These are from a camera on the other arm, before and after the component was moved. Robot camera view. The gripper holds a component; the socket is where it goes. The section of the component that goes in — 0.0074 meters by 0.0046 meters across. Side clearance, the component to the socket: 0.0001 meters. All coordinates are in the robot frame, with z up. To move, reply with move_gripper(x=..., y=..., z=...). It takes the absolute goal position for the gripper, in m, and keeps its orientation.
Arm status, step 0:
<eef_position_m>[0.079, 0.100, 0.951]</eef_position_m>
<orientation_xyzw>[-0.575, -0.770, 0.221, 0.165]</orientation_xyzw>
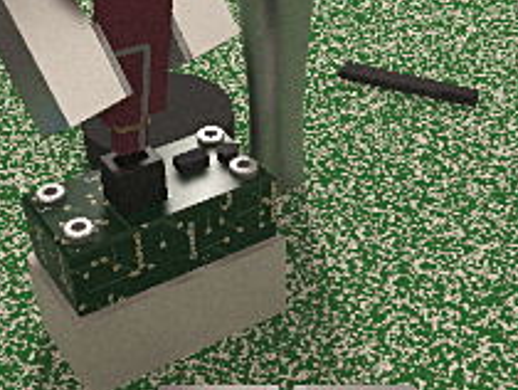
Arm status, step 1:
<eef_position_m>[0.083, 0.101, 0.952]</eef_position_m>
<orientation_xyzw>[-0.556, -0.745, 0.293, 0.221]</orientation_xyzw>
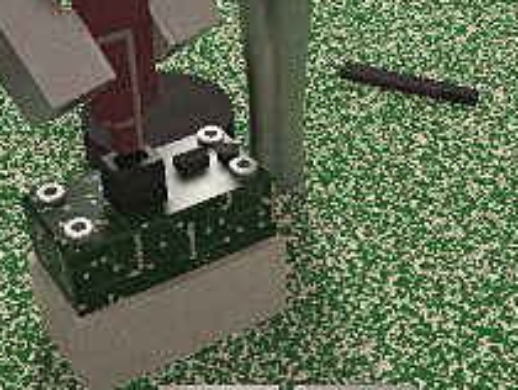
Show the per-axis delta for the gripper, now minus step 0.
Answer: [0.004, 0.001, 0.001]
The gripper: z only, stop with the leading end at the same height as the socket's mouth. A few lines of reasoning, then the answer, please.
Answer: Now at [0.083, 0.101, 0.952]
Move by [0.000, 0.000, -0.003]
x: 0.083 + 0.000 = 0.083
y: 0.101 + 0.000 = 0.101
z: 0.952 - 0.003 = 0.949
Final answer: move_gripper(x=0.083, y=0.101, z=0.949)
